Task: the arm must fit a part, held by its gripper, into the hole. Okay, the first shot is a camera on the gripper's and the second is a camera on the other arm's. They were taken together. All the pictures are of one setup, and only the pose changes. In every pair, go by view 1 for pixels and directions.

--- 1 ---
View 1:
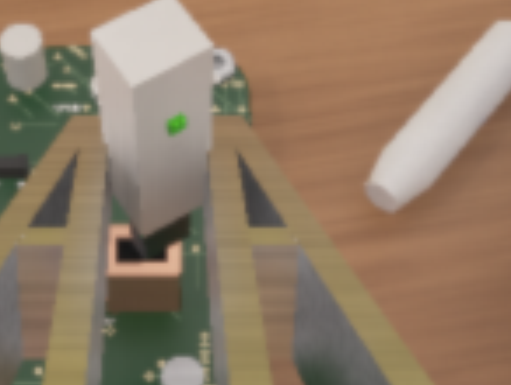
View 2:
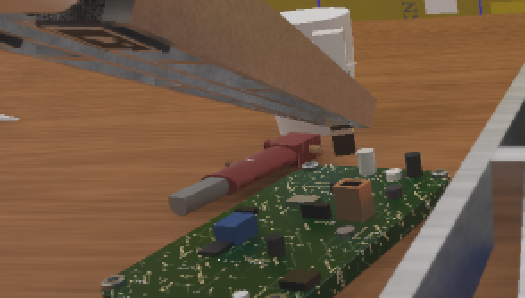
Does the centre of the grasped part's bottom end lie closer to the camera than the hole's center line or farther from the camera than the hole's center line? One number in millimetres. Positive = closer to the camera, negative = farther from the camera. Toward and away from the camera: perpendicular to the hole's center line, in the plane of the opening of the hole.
5.0
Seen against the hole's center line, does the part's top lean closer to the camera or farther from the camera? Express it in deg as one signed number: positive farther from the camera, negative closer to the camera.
0
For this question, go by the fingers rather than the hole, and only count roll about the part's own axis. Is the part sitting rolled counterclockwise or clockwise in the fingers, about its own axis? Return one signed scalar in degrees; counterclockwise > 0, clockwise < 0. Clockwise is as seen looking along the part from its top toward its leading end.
31
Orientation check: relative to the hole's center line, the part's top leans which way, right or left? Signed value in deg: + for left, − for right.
0

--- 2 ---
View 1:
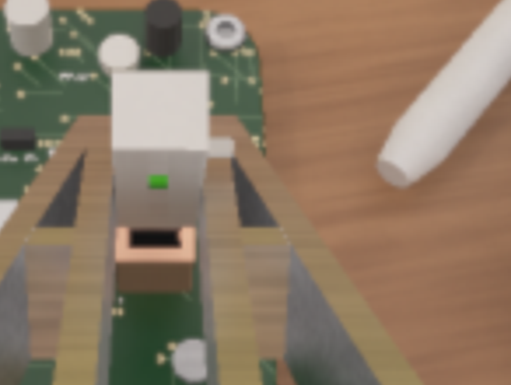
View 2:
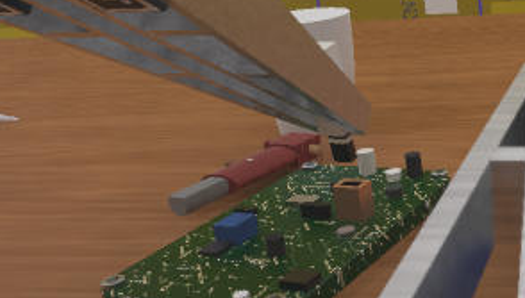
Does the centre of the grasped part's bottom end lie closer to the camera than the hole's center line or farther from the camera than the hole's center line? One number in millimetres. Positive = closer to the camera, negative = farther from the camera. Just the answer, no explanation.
1.4
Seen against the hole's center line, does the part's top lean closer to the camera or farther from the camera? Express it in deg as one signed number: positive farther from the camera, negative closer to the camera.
-9
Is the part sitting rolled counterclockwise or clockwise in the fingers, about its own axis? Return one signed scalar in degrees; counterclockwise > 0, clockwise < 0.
0
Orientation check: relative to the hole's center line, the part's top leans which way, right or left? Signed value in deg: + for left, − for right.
0

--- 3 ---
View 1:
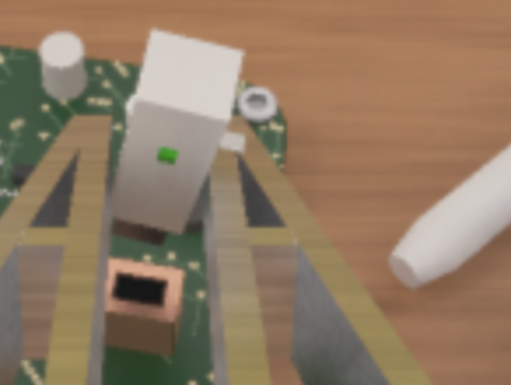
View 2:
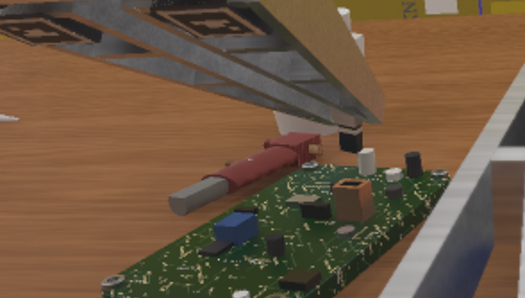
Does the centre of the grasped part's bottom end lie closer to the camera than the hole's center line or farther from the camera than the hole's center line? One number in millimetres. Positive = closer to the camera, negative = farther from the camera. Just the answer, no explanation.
-3.5
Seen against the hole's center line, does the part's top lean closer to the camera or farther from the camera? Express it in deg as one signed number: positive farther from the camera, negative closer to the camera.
-7
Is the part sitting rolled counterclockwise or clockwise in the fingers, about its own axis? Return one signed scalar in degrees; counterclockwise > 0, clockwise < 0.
-11
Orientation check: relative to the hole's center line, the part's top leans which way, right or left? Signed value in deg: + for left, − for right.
-7

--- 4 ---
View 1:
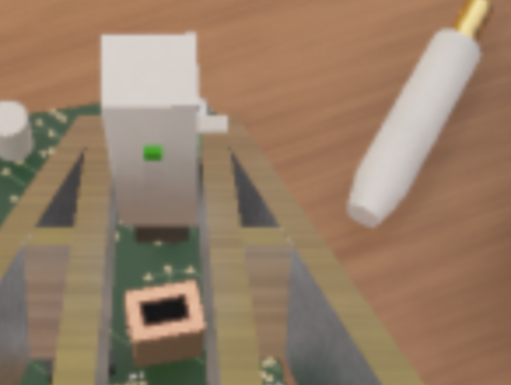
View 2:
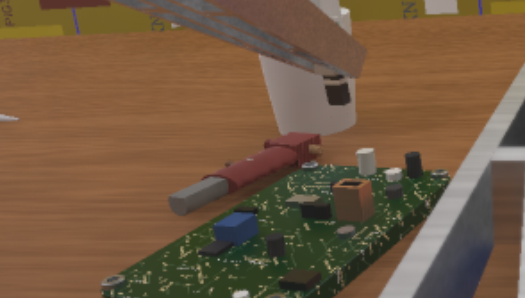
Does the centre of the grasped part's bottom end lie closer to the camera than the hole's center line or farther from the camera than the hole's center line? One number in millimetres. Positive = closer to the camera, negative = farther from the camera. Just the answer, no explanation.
-0.1
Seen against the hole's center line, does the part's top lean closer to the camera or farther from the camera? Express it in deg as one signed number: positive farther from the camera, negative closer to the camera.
-3
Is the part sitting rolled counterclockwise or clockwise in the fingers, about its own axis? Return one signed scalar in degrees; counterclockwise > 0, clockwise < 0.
0
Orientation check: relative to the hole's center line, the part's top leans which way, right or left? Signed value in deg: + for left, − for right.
1

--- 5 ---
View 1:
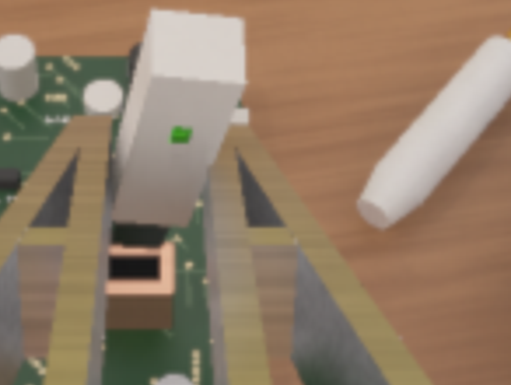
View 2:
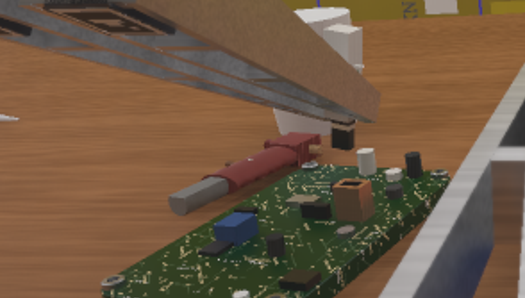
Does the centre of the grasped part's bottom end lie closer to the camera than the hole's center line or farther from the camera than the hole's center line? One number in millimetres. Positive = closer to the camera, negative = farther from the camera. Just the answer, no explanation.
2.2
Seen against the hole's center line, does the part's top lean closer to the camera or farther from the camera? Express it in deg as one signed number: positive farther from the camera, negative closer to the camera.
-1
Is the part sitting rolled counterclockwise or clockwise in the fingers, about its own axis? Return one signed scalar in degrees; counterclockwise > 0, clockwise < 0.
0
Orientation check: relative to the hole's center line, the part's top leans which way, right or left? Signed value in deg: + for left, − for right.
-10

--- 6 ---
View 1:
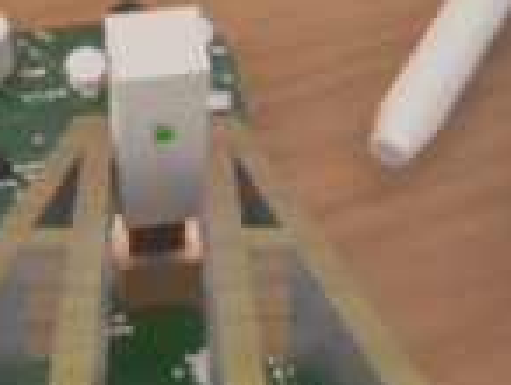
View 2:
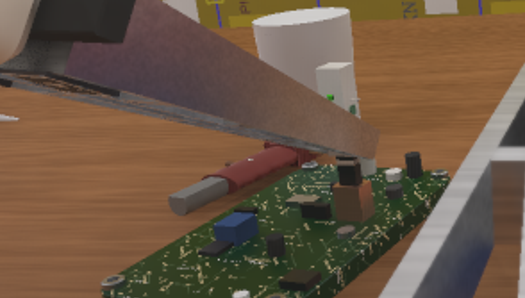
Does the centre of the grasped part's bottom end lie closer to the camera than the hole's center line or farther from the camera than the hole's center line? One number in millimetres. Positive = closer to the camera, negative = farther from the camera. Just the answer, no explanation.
0.1
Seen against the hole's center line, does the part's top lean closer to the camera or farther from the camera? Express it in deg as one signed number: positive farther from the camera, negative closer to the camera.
0
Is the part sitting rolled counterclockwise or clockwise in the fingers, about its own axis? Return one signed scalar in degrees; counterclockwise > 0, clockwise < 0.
8
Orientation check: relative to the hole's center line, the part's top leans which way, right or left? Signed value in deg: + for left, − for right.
0
